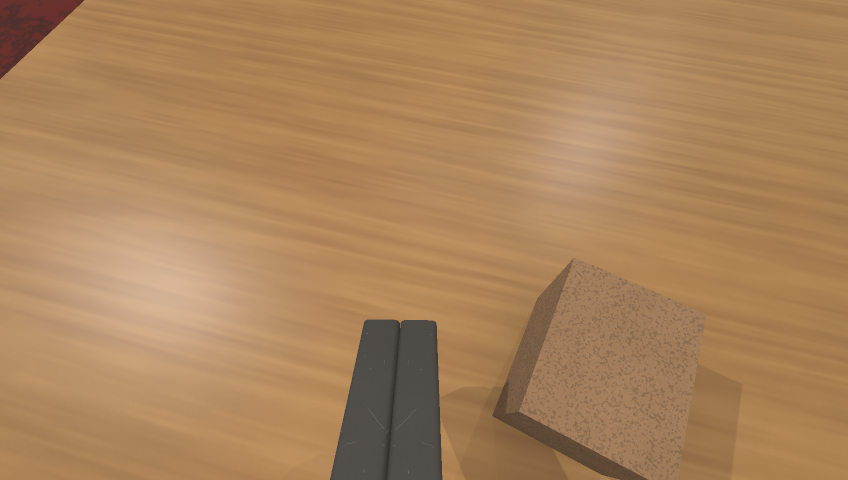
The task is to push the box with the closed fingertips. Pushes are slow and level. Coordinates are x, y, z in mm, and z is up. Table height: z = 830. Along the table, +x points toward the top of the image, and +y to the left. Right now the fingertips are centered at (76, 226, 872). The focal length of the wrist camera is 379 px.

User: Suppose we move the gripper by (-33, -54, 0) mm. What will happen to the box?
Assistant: It slides, and turns counterclockwise by about 30° (seen from above).

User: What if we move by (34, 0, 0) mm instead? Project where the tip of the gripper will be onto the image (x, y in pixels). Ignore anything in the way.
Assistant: (403, 257)

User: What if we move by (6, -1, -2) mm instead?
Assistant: (405, 325)

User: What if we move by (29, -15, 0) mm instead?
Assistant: (439, 269)
